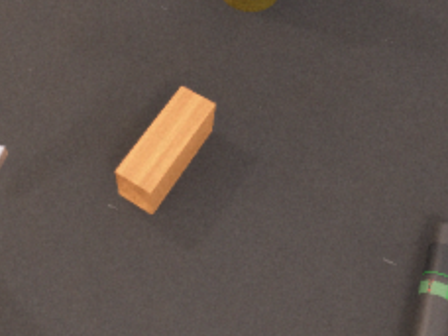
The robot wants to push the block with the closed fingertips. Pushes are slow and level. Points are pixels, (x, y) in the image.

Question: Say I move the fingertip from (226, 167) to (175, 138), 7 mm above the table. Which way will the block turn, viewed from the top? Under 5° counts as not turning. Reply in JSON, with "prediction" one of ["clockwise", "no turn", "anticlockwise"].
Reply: {"prediction": "anticlockwise"}
